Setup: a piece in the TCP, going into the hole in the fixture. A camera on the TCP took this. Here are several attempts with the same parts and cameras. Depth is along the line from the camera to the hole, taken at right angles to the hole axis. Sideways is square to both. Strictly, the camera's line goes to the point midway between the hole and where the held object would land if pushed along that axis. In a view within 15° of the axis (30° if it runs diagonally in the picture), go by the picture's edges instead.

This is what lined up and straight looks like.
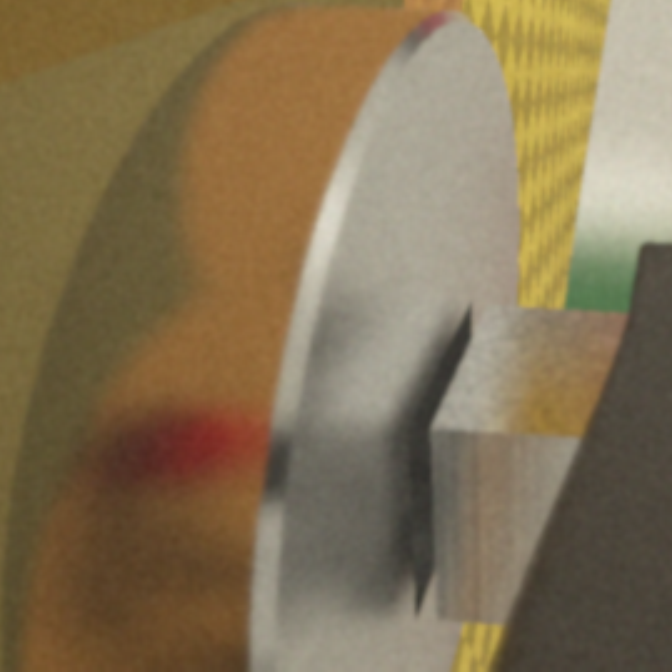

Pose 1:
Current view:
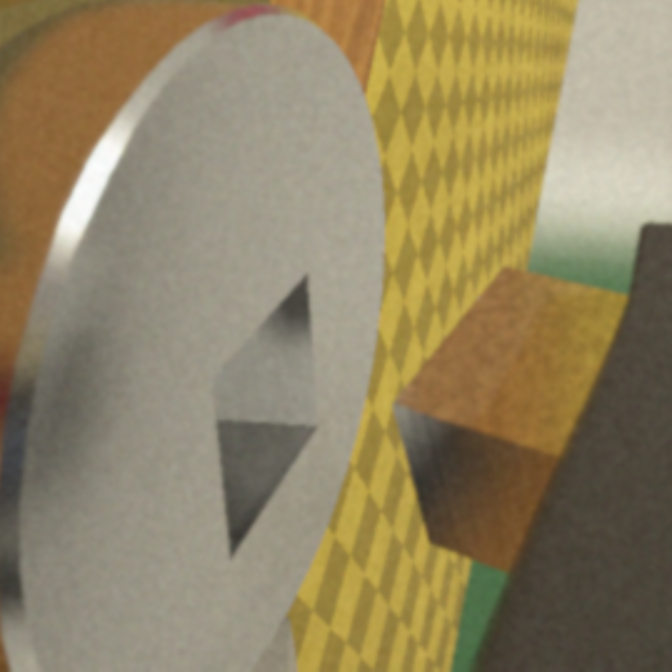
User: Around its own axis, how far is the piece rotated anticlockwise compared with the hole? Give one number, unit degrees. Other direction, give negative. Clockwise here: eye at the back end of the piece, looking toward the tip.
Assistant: 13

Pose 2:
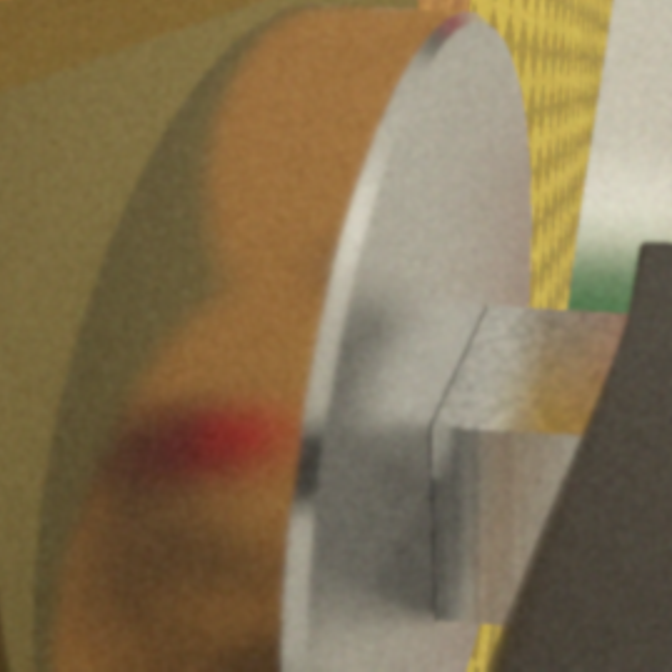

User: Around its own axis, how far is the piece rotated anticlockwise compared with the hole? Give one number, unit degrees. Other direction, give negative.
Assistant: 0

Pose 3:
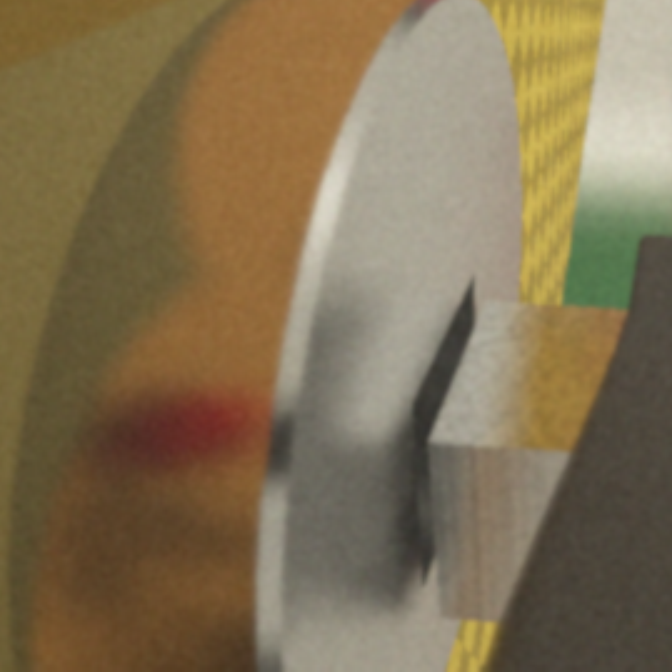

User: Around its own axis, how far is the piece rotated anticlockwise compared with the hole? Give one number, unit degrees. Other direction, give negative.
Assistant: 2

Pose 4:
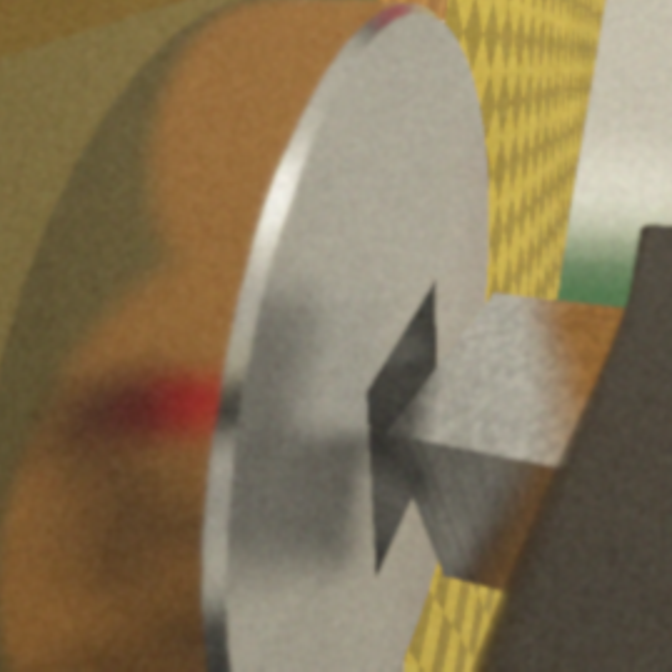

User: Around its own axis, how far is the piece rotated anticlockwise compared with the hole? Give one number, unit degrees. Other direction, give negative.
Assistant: 12

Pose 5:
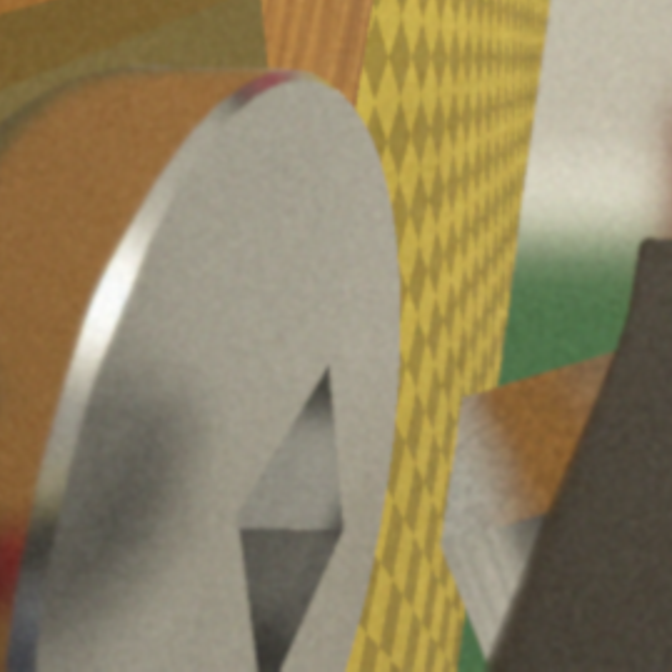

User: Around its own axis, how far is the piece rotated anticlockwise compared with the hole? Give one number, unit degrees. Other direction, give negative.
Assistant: 0

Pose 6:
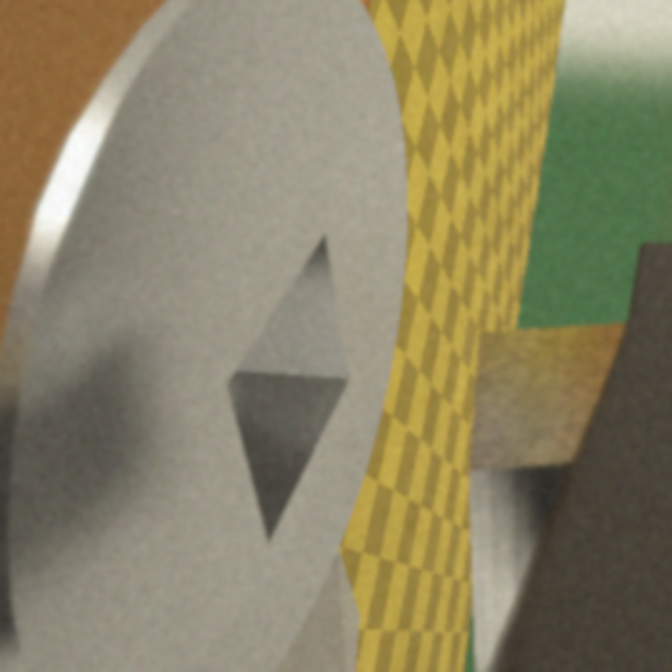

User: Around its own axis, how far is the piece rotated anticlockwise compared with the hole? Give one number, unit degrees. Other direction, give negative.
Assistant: -12

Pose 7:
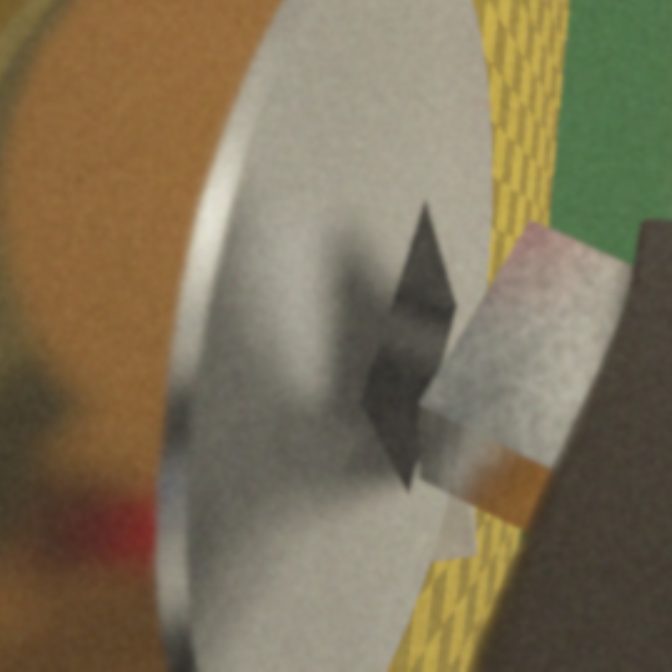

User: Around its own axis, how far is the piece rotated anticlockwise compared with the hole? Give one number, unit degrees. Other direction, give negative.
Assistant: 1
